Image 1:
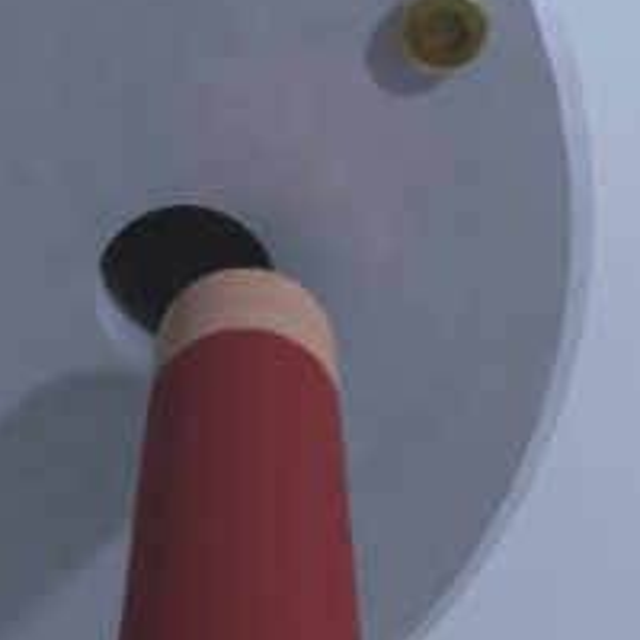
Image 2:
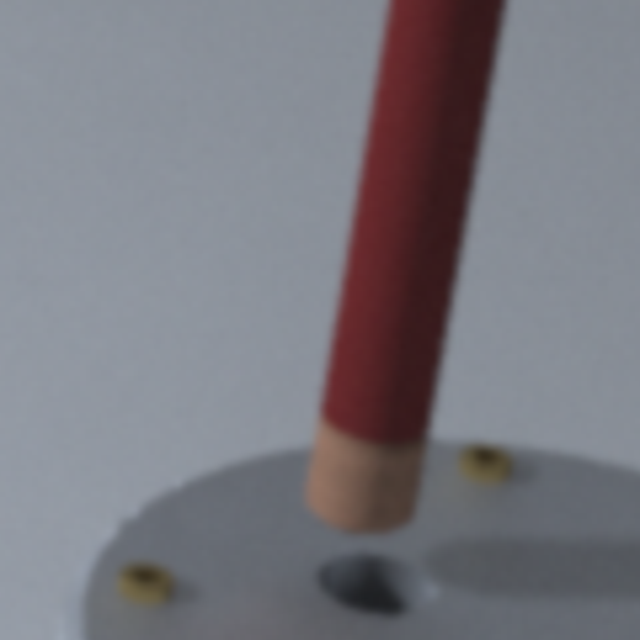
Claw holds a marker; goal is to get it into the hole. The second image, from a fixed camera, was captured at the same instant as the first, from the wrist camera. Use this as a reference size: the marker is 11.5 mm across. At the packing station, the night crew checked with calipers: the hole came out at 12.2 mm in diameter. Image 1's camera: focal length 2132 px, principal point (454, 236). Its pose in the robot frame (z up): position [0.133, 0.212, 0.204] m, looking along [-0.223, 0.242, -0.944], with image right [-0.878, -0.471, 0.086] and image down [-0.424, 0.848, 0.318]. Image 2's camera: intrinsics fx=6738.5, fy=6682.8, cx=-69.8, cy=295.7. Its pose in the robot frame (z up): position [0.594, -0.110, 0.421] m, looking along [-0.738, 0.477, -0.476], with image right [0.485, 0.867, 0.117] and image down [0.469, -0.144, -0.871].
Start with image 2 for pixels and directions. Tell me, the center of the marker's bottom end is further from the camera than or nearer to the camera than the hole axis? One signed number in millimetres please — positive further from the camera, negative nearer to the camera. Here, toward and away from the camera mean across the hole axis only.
3

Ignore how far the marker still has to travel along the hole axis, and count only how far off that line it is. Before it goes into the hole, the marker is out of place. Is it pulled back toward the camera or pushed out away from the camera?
Pushed out

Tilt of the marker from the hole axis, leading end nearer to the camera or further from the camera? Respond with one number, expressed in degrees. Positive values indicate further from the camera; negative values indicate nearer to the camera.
0

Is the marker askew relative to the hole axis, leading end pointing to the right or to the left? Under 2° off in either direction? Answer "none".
none

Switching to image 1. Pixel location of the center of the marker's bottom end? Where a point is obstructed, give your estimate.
(245, 346)

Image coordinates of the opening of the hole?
(185, 291)

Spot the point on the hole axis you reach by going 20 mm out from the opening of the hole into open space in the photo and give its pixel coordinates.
(174, 408)

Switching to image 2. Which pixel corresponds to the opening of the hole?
(375, 584)

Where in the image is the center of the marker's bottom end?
(359, 511)

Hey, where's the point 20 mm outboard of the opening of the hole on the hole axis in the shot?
(404, 418)

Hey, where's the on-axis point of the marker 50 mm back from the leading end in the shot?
(433, 86)

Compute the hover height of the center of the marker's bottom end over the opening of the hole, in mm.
6 mm

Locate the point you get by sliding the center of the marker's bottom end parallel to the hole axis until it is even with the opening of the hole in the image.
(350, 564)

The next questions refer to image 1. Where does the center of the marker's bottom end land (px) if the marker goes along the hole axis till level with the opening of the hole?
(246, 311)

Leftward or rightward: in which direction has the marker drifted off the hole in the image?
Rightward

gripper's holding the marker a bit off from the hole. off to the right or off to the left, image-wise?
to the right

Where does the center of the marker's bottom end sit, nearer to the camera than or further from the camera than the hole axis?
further
